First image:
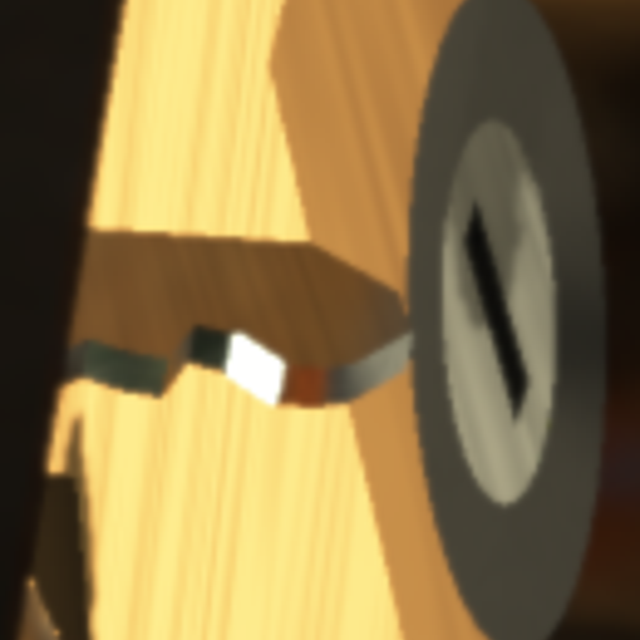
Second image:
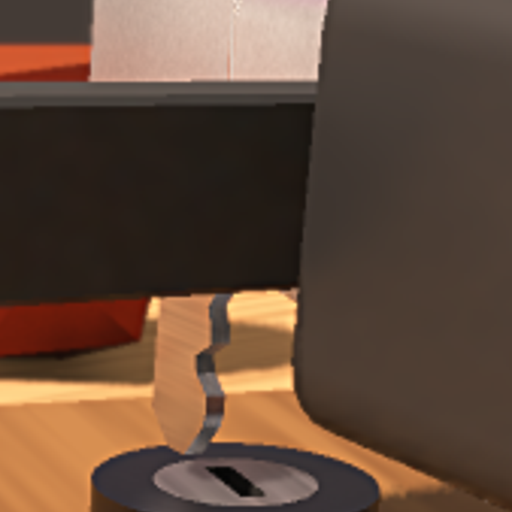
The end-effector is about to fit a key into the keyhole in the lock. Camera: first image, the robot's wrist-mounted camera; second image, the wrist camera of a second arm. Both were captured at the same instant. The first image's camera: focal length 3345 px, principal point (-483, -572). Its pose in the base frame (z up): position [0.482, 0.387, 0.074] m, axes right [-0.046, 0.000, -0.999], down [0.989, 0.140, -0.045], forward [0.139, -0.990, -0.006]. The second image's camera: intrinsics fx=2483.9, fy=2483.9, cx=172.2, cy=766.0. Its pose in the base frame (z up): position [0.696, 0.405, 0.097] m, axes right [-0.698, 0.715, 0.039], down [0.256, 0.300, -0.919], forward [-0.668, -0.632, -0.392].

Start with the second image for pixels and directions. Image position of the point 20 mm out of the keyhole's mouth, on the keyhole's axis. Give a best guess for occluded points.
(246, 261)
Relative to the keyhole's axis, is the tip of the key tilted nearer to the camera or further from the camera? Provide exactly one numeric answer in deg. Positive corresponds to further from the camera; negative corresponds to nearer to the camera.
-1
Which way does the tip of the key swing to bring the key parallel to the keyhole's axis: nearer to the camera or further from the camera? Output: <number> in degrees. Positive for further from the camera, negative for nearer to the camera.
1
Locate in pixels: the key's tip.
(185, 449)
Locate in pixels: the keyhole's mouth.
(235, 481)
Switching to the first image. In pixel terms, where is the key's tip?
(401, 330)
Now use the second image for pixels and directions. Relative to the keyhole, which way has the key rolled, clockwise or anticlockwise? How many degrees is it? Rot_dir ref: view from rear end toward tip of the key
Anticlockwise, 12°
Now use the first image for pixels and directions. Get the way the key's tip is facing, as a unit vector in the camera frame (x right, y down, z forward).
[1.00, 0.07, 0.03]
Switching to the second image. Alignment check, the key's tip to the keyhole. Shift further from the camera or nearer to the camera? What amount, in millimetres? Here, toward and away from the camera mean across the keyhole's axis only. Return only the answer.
Nearer, 0.7 mm
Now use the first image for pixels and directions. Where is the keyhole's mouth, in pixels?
(496, 309)
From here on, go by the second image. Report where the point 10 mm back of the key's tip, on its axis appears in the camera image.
(193, 340)
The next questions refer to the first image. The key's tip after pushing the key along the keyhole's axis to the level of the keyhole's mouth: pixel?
(463, 333)
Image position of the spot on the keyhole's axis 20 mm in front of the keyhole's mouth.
(2, 287)
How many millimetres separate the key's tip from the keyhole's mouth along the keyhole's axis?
2.6 mm
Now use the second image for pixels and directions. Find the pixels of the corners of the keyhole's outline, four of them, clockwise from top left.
(203, 468), (230, 466), (269, 496), (241, 498)
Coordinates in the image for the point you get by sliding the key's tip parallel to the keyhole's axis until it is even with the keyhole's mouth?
(183, 477)
